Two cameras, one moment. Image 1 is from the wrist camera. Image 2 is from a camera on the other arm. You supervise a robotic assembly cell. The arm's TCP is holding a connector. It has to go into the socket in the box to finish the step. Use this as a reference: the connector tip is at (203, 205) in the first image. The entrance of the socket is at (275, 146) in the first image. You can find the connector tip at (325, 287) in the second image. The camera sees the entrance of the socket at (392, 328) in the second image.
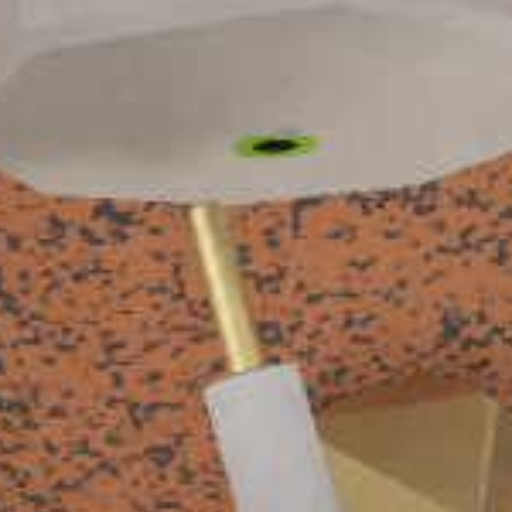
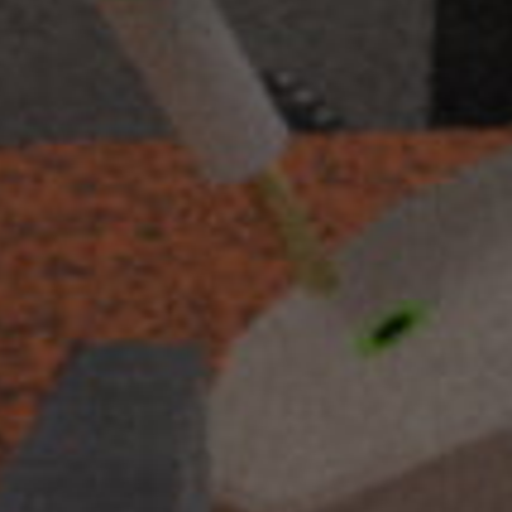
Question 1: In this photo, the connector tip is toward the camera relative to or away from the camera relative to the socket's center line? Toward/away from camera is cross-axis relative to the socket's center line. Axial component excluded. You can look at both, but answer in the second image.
Away
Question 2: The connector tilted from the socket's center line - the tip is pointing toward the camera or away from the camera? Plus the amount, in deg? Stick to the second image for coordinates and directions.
Away, 11.5°
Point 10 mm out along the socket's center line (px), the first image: (280, 244)
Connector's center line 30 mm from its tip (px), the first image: (284, 496)
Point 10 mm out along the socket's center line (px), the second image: (339, 250)
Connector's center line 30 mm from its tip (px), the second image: (189, 59)
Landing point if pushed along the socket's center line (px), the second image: (351, 325)
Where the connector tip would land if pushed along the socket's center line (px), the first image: (201, 157)
